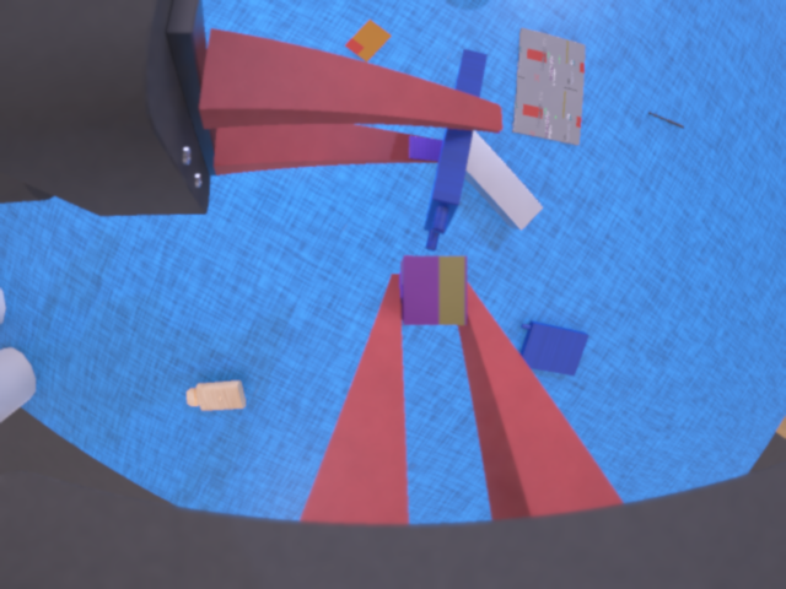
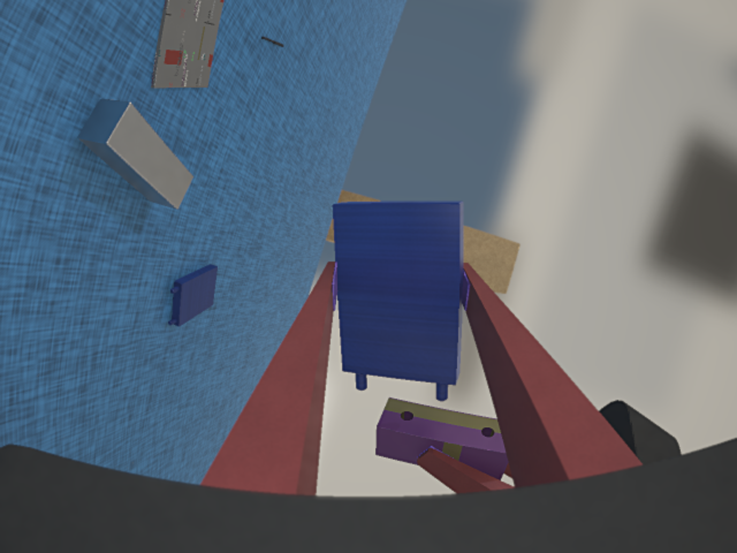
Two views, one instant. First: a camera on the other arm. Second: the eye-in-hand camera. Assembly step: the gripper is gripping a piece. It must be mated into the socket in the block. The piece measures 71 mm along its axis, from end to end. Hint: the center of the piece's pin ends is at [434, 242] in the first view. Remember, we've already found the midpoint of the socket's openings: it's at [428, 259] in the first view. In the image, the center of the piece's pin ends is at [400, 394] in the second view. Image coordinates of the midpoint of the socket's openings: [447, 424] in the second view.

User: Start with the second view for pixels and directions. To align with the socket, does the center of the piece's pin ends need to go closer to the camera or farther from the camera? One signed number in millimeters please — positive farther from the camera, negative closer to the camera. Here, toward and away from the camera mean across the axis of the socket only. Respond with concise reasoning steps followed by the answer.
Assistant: The second view: tip at [400, 394], socket at [447, 424]
The first view: tip at [434, 242], socket at [428, 259]
Let g be the gap along the axis, d the offset away from the second view's camera, and s the offset to the right in the second view
s ≈ -19.1 mm
In the second view it looks 8.1 mm out along the axis: 0.67 g + 0.74 d + 0.07 s = 8.1
In the first view it looks 6.5 mm out along the axis: 1.0 g - 0.01 d + 0.04 s = 6.5
Solving: g = 7.3 mm, d = 6.1 mm
=> -6.1

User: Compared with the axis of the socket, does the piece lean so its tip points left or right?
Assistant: right

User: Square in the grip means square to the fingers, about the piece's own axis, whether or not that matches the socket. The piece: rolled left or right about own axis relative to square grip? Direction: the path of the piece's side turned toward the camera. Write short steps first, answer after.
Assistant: Across its tip, its midline runs from [356, 388] to [447, 399]
Square in the fingers, that would run from [353, 396] to [447, 391]
So it's rolled about 20° left
=> left

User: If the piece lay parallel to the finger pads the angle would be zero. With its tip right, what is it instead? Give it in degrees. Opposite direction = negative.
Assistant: 2

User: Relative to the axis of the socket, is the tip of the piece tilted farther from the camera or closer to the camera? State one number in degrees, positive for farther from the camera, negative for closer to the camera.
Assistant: -14

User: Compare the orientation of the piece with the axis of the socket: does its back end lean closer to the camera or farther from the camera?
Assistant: farther

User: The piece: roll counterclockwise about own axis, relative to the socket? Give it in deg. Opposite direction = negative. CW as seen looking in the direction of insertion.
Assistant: -1

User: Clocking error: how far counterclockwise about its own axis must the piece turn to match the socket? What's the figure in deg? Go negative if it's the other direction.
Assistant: 1

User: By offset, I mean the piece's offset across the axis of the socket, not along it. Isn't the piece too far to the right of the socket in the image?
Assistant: No

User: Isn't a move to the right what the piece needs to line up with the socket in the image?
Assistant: Yes
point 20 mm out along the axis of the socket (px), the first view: [428, 198]
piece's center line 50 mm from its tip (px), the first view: [458, 123]
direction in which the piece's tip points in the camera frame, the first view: [-0.22, 0.97, -0.09]
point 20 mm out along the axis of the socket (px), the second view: [454, 386]
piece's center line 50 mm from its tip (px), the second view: [398, 265]
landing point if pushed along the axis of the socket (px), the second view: [399, 407]
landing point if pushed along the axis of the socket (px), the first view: [434, 262]
